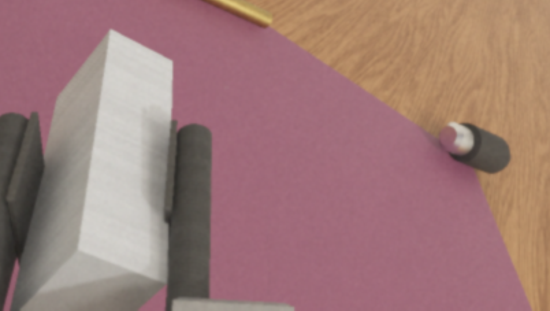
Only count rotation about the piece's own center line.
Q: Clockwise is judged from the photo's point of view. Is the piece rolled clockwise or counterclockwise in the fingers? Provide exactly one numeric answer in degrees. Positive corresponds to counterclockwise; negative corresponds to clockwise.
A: -31
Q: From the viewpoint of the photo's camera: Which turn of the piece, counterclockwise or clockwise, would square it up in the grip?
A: Counterclockwise
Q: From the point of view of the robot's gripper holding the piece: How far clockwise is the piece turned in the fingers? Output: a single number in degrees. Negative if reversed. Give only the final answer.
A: +31
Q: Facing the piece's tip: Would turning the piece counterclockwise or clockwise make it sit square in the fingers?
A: Clockwise
